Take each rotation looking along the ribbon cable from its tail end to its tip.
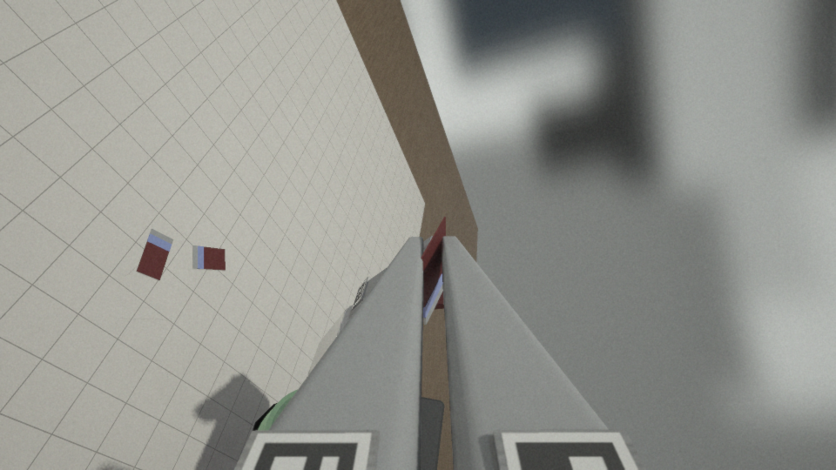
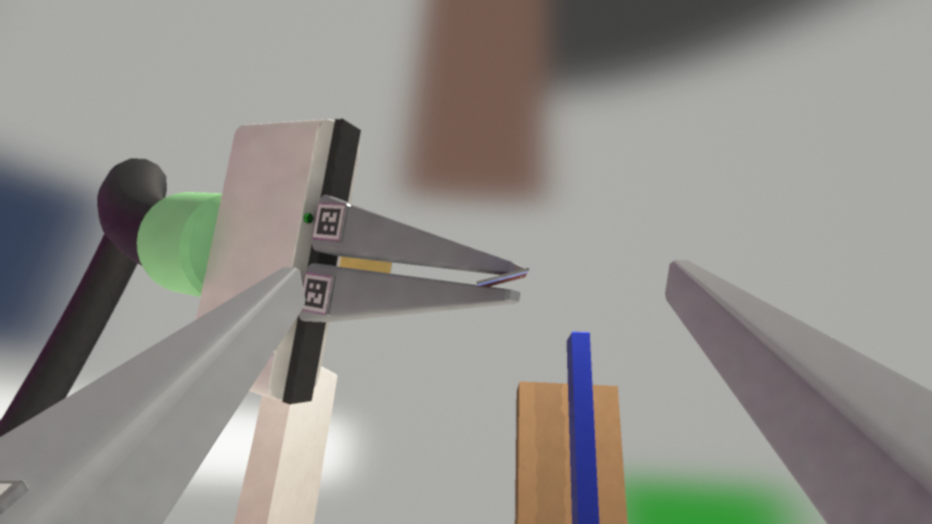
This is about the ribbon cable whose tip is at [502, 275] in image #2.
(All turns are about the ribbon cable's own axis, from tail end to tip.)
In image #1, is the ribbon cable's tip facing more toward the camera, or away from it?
away
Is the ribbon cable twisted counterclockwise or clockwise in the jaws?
clockwise
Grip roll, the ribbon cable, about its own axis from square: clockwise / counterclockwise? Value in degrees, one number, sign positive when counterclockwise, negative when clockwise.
-23
